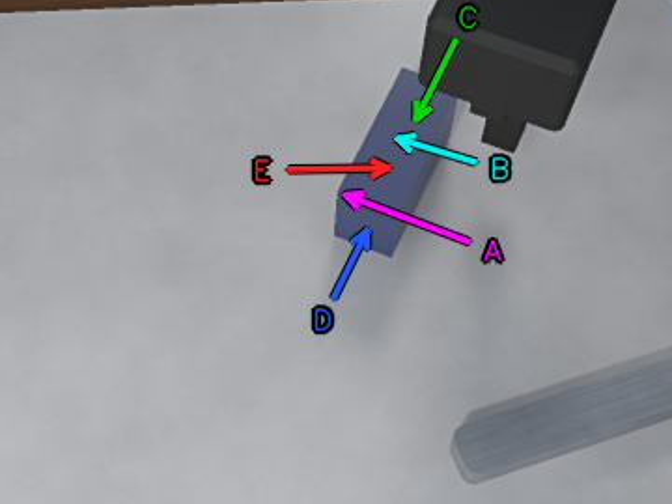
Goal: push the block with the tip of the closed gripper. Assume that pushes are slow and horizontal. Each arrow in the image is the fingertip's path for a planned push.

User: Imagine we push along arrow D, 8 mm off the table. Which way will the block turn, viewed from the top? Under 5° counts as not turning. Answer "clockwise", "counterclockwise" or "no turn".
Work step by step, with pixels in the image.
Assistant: The push goes from (334, 297) to (366, 231).
In the image, it goes mostly up.
The center of mass is at (396, 161). Projected to the push's height, it's at (395, 173).
The push's line passes through the center of mass.
Pushing up, through the center of mass, slides it with almost no turn.
Answer: no turn
